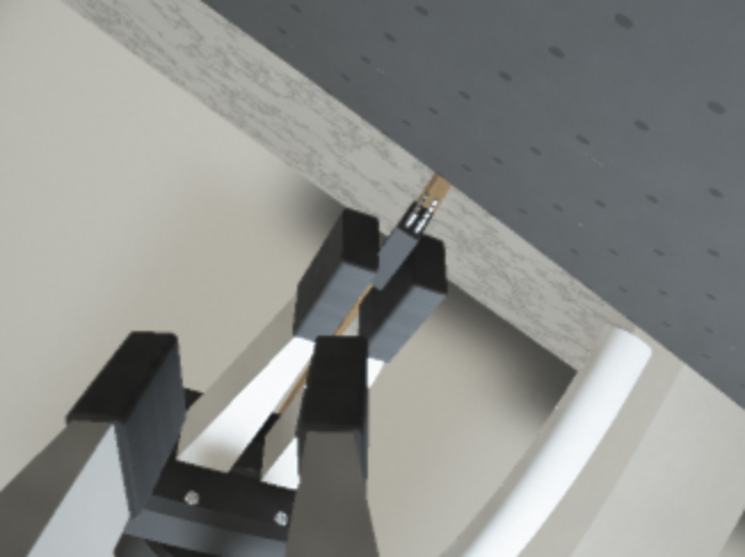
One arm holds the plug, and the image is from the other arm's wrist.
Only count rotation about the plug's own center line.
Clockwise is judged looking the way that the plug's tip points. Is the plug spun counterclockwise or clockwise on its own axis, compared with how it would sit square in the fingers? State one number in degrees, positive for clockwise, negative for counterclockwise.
-22

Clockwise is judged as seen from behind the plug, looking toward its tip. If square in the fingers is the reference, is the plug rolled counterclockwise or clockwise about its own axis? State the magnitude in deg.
Counterclockwise, 22°

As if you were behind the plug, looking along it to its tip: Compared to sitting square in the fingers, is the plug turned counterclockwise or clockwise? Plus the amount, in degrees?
Counterclockwise, 22°

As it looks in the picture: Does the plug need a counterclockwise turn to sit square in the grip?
Yes
